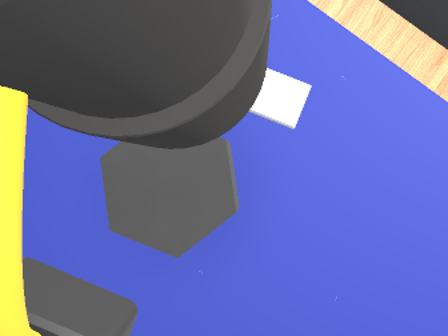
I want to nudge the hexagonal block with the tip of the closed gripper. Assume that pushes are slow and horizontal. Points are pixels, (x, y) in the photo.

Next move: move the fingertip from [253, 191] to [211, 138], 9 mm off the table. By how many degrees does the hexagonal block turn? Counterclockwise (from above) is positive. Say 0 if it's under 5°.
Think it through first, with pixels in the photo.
In the photo, it goes mostly up.
The center of mass is at [174, 183].
The push's line passes right of the center of mass.
Pushing up, right of the center of mass, turns it counterclockwise.
Answer: 23
